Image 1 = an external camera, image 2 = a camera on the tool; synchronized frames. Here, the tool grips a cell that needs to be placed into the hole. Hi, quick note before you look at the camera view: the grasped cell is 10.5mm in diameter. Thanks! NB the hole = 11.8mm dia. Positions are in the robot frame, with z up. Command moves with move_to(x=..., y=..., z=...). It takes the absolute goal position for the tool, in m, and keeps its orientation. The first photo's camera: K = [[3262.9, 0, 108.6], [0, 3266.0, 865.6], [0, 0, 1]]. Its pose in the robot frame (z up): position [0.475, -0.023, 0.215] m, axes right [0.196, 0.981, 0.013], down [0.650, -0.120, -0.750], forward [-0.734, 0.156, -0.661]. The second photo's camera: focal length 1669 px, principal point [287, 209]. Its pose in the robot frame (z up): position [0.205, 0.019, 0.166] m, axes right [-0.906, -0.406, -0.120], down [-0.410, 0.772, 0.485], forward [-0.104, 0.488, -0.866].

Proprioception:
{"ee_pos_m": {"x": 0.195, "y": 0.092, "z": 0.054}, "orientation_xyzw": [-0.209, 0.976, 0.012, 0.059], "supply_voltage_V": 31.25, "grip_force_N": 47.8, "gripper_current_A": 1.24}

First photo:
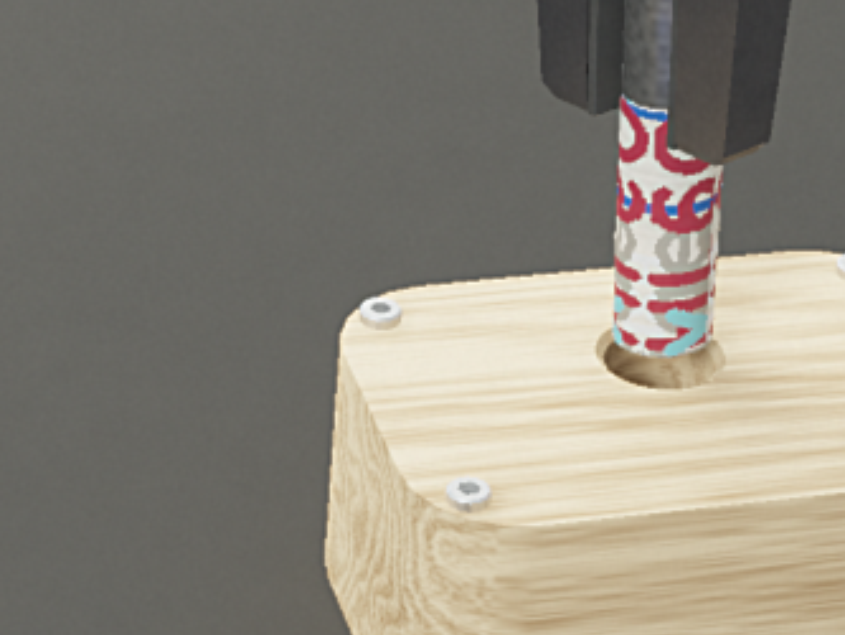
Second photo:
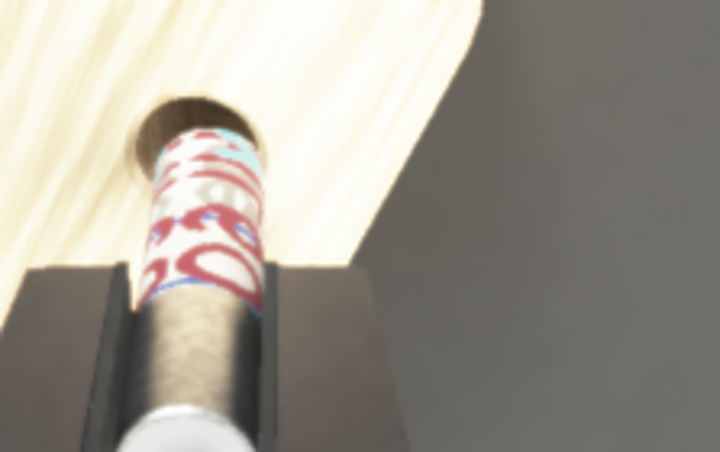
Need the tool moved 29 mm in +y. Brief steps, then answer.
Now at {"x": 0.195, "y": 0.092, "z": 0.054}
Move by {"x": 0.000, "y": 0.029, "z": 0.000}
x: 0.195 + 0.000 = 0.195
y: 0.092 + 0.029 = 0.121
z: 0.054 + 0.000 = 0.054
So: move_to(x=0.195, y=0.121, z=0.054)
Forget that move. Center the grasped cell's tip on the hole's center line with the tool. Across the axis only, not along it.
move_to(x=0.197, y=0.091, z=0.054)
